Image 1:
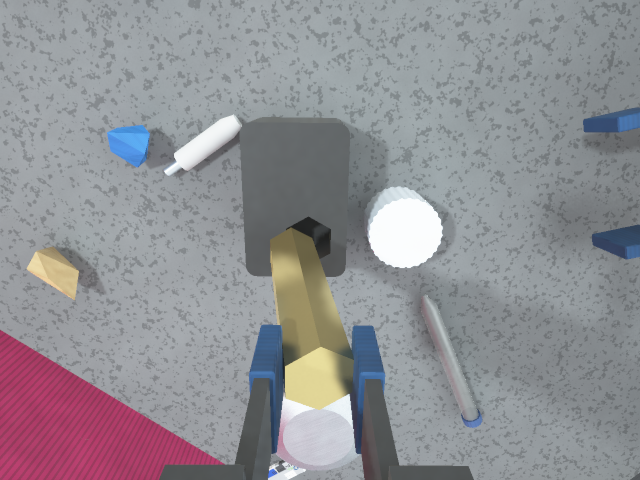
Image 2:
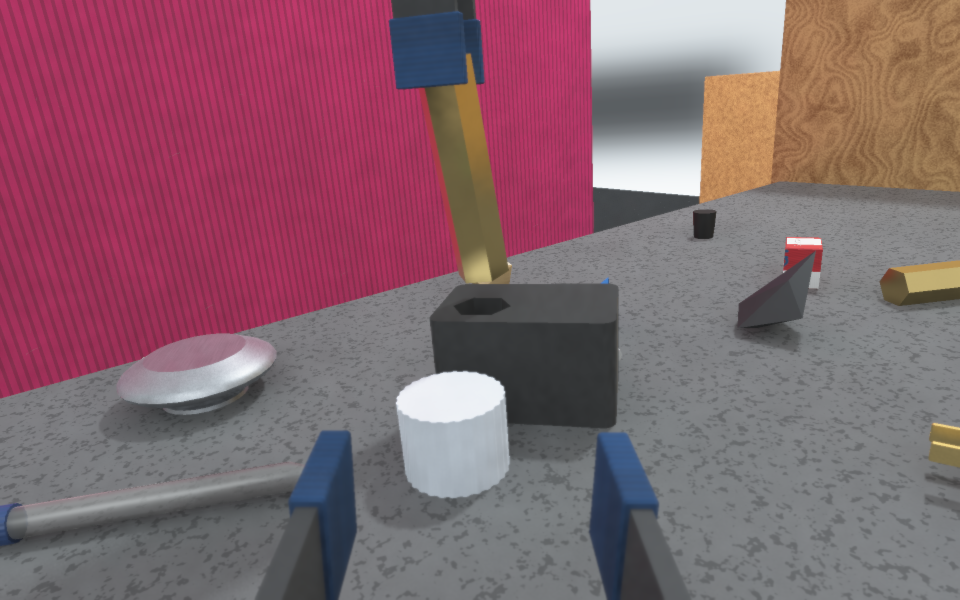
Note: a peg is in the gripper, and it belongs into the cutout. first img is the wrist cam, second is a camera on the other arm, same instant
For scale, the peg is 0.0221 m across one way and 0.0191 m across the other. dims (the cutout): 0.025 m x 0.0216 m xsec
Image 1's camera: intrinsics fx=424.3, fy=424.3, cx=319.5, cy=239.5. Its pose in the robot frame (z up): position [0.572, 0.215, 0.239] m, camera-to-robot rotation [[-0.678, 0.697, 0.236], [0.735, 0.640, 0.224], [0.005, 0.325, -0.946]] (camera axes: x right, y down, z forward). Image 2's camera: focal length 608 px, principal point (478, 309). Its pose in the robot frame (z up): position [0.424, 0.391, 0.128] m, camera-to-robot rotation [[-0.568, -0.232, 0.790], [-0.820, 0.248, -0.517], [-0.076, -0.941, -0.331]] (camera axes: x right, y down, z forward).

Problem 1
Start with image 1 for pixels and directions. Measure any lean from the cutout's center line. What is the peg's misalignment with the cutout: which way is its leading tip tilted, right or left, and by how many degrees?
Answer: Left, 9 degrees

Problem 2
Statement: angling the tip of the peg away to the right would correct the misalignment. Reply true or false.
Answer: true

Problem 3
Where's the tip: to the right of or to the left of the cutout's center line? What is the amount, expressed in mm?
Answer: 7.5 mm left

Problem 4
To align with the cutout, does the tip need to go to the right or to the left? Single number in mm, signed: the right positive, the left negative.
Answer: 7.5

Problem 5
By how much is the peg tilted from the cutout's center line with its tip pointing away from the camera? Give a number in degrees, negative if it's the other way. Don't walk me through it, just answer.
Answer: -3

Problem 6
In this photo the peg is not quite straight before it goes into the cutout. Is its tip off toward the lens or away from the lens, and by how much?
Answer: Toward the lens, 3°
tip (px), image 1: (291, 249)
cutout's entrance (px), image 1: (308, 241)
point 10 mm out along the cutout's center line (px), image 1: (307, 248)
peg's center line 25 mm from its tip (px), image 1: (296, 275)
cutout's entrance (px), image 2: (481, 306)
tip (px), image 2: (483, 272)
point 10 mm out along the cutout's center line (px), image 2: (480, 283)
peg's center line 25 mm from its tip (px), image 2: (472, 217)
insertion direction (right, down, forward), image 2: [0.08, 0.94, 0.33]
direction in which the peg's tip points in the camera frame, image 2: [0.18, 0.88, 0.44]
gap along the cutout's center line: 12.4 mm
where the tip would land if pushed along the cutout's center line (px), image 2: (485, 300)
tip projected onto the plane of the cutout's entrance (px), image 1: (292, 241)
